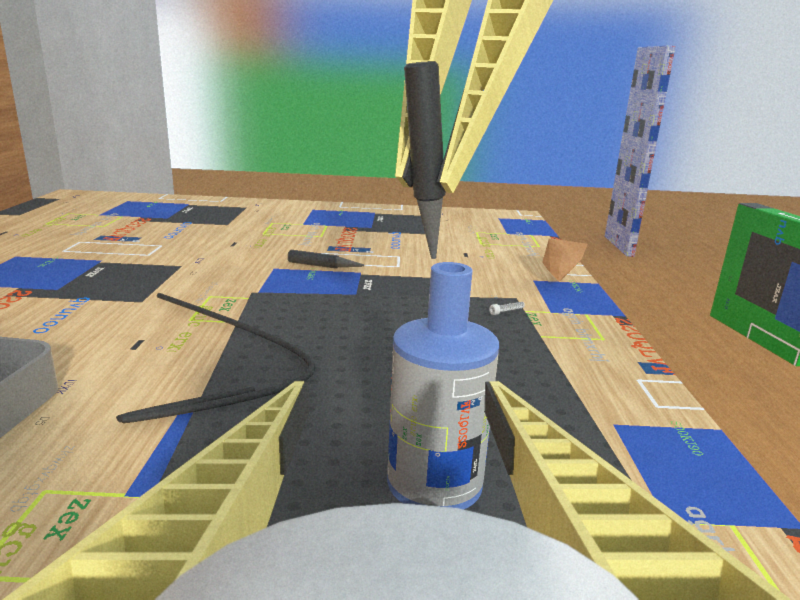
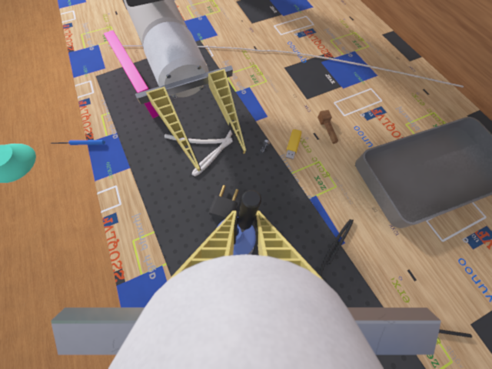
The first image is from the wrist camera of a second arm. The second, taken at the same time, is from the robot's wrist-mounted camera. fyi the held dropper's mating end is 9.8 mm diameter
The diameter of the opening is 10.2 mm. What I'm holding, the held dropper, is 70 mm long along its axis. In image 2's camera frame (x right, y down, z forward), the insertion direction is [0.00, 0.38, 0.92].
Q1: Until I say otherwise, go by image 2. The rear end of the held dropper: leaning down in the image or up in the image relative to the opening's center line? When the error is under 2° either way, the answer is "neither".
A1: Up
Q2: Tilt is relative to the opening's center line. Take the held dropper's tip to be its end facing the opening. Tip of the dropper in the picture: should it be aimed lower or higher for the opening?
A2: higher
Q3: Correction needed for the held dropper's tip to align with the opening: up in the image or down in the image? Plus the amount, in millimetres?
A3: 0 mm
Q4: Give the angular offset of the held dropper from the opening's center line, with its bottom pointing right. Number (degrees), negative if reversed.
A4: -6
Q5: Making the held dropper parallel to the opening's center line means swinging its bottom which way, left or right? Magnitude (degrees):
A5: 6° right
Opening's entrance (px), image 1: [451, 268]
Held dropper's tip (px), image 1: [433, 258]
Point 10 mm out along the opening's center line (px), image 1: [453, 242]
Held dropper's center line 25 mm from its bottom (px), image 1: [429, 194]
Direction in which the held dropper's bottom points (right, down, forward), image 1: [0.09, 0.91, 0.41]
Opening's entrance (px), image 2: [233, 231]
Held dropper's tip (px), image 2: [242, 231]
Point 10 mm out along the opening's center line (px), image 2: [232, 229]
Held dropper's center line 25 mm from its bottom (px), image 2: [244, 222]
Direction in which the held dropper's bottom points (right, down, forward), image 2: [-0.10, 0.47, 0.88]
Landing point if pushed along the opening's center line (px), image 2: [242, 231]
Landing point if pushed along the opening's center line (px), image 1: [433, 264]
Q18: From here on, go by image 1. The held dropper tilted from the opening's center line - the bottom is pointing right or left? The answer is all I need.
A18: Right
